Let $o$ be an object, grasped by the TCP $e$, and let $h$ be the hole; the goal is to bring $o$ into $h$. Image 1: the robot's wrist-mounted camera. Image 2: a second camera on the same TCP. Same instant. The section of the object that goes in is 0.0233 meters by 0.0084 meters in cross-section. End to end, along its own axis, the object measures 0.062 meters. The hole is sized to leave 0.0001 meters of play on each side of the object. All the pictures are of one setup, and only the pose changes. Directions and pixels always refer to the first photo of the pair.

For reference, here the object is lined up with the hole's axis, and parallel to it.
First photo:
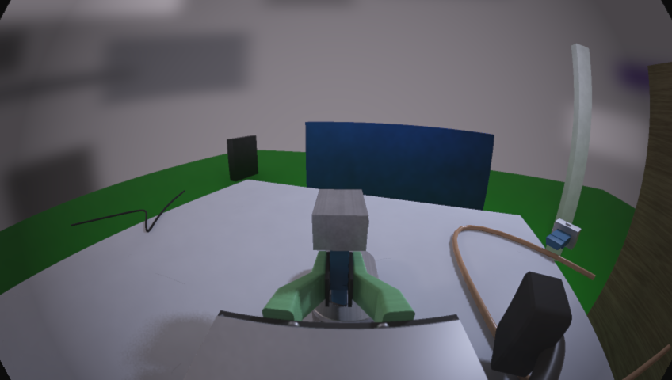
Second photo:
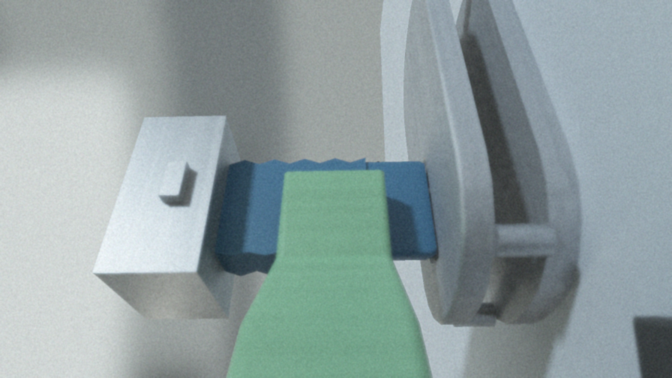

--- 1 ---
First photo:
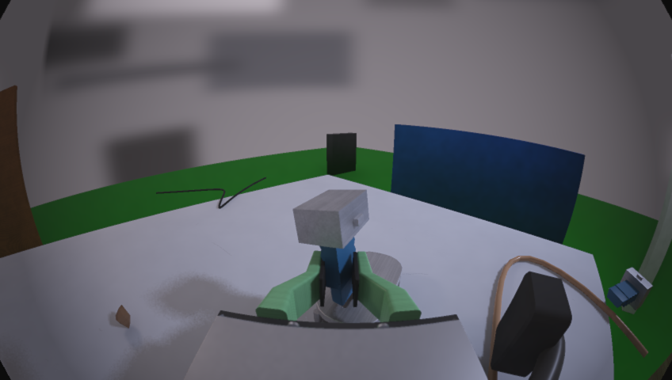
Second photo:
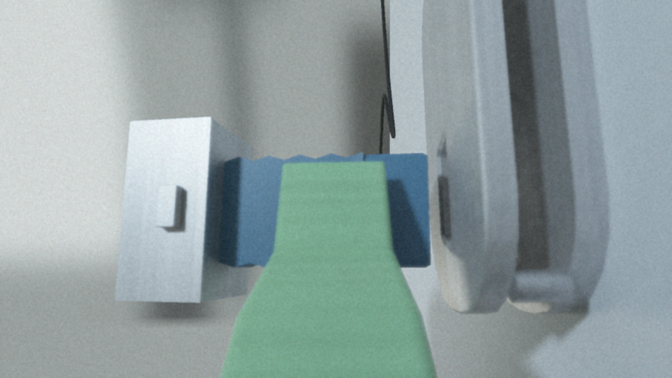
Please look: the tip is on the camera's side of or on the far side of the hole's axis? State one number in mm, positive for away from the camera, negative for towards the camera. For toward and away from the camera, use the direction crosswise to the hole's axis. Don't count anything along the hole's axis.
-4
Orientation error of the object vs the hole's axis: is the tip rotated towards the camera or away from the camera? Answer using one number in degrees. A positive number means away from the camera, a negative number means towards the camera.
-4
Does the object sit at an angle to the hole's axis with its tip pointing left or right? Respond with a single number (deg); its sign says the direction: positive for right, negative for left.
7
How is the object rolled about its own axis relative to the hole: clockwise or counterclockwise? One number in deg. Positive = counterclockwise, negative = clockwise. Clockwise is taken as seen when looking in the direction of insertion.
0
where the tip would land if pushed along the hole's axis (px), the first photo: (344, 297)

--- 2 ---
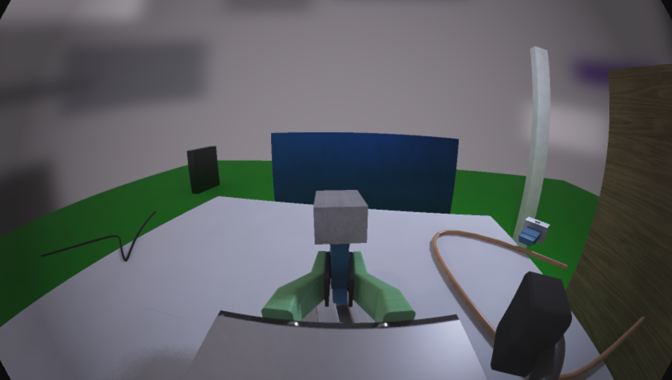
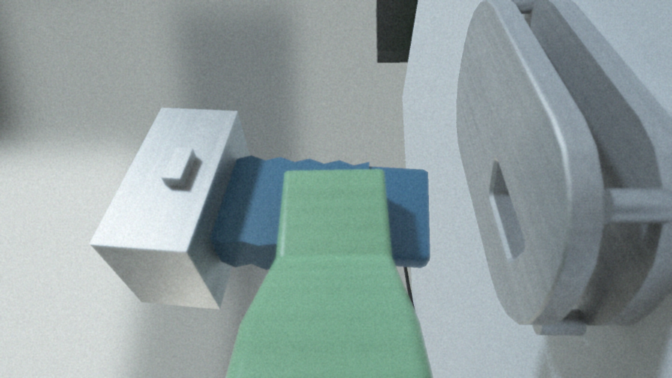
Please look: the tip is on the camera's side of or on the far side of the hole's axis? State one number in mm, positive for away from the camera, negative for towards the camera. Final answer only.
0
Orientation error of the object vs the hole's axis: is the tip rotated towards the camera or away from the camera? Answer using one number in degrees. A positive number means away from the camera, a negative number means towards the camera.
-5
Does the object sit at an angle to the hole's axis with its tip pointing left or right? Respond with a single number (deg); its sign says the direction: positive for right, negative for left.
1
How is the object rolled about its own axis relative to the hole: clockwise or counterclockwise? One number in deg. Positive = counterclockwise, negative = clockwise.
-6
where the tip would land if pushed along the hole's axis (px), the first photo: (338, 311)
